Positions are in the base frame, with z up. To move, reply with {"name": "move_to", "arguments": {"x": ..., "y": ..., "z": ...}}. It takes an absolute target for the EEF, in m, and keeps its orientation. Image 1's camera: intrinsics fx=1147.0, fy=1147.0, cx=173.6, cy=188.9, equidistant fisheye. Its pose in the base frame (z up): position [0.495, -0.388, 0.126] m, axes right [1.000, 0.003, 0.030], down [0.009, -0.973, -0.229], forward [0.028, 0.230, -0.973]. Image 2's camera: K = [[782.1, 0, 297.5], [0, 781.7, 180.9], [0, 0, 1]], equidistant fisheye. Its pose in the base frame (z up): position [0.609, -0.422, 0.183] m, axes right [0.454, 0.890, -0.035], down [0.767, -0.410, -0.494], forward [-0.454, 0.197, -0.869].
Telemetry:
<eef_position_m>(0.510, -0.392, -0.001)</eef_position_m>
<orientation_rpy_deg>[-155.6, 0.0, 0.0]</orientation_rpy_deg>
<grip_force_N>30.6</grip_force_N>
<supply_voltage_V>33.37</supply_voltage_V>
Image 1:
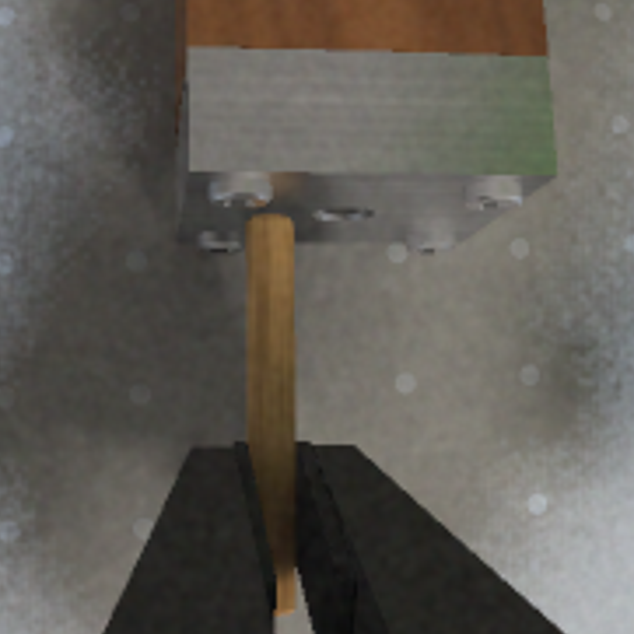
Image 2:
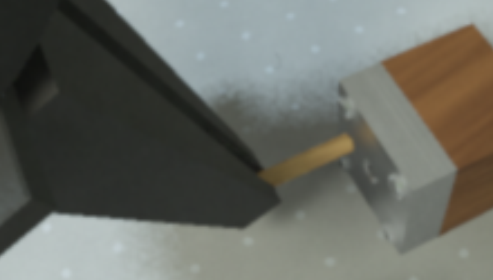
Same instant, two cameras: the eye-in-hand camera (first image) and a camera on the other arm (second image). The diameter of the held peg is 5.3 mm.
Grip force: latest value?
30.6 N

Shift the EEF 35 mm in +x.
{"name": "move_to", "arguments": {"x": 0.545, "y": -0.392, "z": -0.001}}
